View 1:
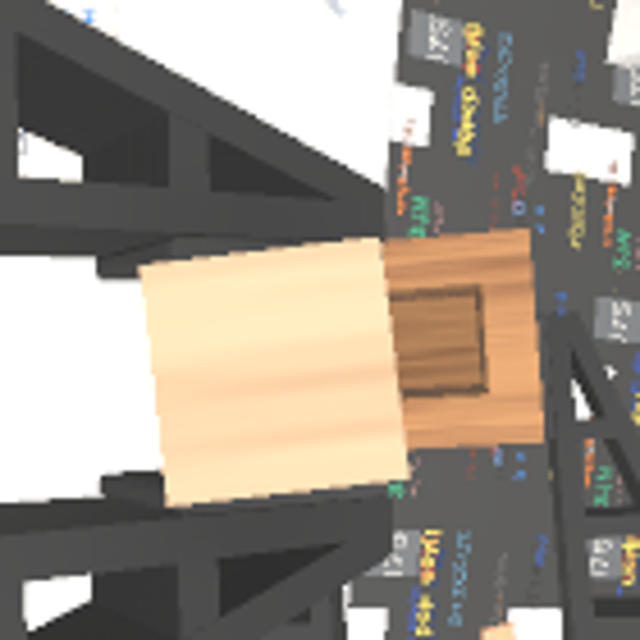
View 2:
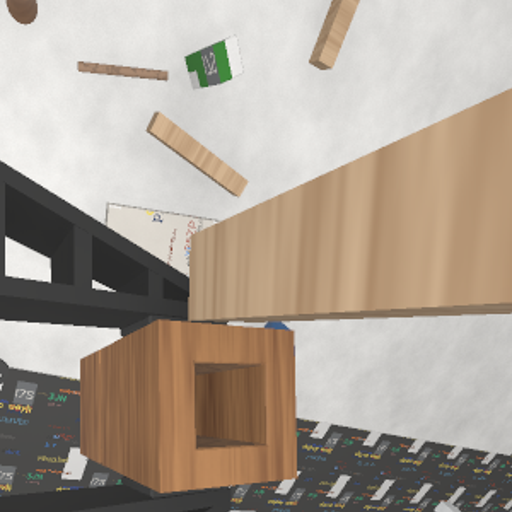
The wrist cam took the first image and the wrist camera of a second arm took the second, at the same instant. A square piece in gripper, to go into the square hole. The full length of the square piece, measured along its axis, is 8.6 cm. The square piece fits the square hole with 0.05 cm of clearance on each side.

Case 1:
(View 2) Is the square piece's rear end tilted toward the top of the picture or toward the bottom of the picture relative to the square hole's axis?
Down

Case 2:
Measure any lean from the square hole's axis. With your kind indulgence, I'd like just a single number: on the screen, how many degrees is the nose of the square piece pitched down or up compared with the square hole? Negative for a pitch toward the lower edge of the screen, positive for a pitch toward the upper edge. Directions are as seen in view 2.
+9°

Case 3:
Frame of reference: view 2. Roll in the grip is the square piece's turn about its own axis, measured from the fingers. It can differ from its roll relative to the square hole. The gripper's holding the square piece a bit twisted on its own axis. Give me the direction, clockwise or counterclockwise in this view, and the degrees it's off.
Counterclockwise, 5°

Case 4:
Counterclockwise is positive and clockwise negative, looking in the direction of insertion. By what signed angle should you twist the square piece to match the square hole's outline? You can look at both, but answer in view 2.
-3°

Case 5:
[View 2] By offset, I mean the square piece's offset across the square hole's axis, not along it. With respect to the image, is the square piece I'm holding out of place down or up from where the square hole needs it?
up

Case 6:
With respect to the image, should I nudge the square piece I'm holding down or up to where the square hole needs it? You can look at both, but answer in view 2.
down
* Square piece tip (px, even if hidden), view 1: [271, 372]
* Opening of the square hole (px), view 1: [428, 342]
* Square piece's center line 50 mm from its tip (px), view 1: [272, 371]
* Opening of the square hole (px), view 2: [233, 404]
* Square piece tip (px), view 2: [224, 281]
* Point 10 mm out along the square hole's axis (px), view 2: [269, 404]
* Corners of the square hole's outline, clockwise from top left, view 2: [195, 362], [266, 364], [267, 444], [196, 448]
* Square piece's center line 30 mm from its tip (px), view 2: [382, 248]
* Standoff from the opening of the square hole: 1.8 mm
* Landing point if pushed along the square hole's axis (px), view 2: [219, 284]
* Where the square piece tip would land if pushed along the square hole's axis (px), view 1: [274, 371]

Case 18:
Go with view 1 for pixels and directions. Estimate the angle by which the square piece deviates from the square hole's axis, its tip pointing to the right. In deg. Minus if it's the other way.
-9

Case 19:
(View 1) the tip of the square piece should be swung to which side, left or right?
right

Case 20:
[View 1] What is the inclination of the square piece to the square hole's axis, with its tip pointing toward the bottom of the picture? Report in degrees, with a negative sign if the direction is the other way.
1

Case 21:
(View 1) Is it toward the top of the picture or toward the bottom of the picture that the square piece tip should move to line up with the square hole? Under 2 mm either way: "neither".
Up

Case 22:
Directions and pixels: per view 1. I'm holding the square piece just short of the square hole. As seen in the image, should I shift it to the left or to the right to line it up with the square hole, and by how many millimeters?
To the right, 20.5 mm
